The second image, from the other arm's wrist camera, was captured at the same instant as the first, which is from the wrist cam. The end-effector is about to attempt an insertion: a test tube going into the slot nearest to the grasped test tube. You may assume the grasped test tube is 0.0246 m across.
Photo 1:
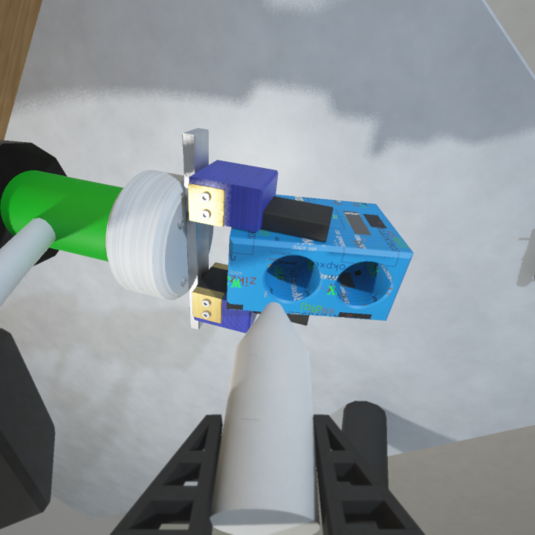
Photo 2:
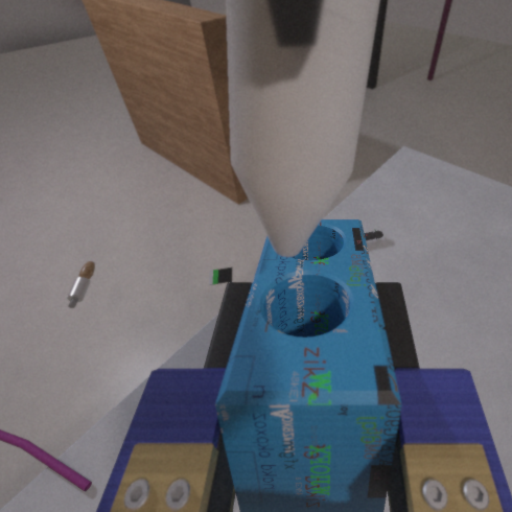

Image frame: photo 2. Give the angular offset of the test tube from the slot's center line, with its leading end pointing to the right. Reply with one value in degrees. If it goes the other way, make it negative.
-6

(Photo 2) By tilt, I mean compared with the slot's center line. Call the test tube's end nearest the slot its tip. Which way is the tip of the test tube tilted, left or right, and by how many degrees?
Left, 6 degrees

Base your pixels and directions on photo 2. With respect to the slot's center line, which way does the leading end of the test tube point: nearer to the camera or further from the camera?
Further

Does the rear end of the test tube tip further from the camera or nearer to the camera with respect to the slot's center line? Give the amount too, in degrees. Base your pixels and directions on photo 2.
Nearer, 3 degrees
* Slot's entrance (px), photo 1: [292, 280]
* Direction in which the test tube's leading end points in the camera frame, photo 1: [0.05, -0.63, 0.78]

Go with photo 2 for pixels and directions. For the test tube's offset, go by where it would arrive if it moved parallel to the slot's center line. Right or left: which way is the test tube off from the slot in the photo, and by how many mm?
Left, 4.6 mm

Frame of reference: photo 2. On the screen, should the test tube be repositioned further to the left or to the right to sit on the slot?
It should be repositioned further to the right.
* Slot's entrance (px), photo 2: [307, 299]
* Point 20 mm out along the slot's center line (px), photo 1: [296, 308]

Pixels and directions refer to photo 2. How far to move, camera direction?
9.3 mm away from the camera.

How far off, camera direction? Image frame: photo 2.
9.3 mm too close to the camera.
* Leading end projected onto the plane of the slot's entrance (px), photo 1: [272, 272]
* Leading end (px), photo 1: [273, 307]
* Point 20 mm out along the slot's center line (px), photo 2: [305, 242]
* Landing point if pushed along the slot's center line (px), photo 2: [291, 325]
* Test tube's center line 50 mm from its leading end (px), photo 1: [267, 445]
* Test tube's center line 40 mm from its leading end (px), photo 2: [299, 69]
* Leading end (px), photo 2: [287, 248]

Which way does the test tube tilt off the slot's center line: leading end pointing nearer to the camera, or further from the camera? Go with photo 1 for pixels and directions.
Nearer

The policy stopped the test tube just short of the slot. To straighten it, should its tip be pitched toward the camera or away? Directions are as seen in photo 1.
Its tip should be pitched away from the camera.
